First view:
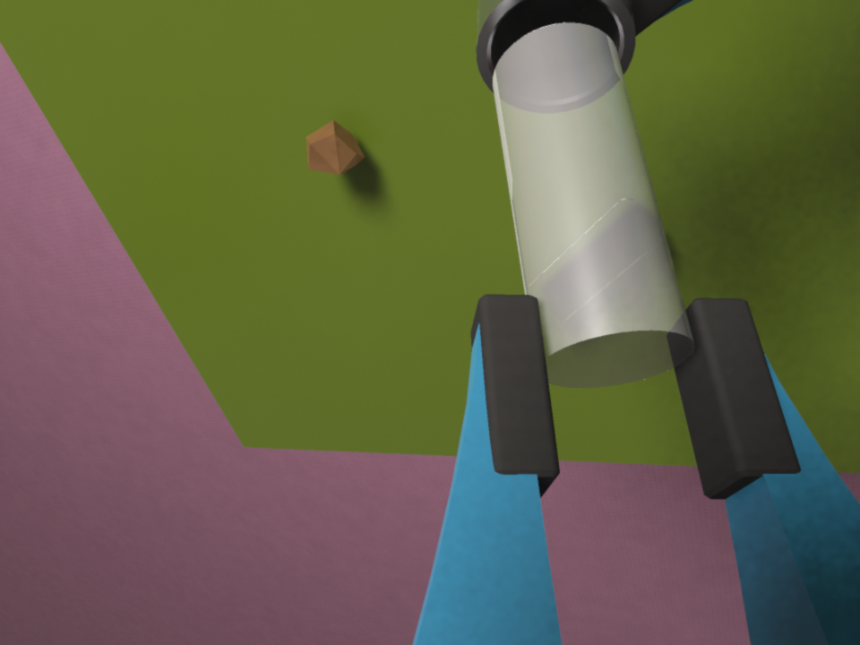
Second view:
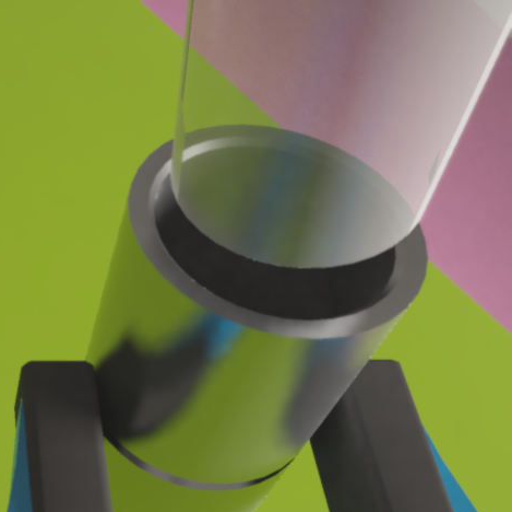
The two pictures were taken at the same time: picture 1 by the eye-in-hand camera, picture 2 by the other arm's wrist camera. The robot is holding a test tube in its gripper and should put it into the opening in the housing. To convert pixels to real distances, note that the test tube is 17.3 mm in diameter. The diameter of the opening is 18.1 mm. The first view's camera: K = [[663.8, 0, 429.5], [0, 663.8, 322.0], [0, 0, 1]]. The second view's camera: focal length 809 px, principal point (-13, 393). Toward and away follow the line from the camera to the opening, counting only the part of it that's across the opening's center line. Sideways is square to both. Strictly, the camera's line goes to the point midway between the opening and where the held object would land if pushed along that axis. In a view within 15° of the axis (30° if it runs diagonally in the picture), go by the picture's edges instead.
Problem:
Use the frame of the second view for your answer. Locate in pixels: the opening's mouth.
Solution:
(276, 220)
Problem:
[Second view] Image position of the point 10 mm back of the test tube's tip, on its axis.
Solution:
(327, 60)
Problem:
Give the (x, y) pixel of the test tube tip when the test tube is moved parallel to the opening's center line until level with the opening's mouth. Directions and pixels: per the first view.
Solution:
(552, 53)
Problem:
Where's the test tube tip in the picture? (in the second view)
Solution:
(293, 184)
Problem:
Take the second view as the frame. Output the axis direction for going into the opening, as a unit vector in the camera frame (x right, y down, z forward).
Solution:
[-0.06, 0.56, 0.83]
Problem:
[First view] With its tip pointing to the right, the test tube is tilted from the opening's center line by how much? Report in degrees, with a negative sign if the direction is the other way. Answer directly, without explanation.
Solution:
-7
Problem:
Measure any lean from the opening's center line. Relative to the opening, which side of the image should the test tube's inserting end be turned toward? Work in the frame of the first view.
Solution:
Right
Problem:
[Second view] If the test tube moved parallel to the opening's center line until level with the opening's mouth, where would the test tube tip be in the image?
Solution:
(276, 218)
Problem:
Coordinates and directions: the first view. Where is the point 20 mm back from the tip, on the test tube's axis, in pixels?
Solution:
(577, 186)
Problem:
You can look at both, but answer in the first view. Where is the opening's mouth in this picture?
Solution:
(554, 52)
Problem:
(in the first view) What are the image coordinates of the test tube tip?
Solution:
(553, 68)
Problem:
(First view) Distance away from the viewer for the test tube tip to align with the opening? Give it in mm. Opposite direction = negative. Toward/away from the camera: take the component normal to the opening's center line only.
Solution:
-0.1
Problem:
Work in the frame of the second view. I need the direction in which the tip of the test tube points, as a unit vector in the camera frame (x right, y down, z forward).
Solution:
[0.11, 0.53, 0.84]
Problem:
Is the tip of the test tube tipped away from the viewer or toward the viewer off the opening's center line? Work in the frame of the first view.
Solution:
Toward
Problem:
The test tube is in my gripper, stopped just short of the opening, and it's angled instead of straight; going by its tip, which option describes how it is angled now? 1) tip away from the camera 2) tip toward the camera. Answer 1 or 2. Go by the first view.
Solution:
2
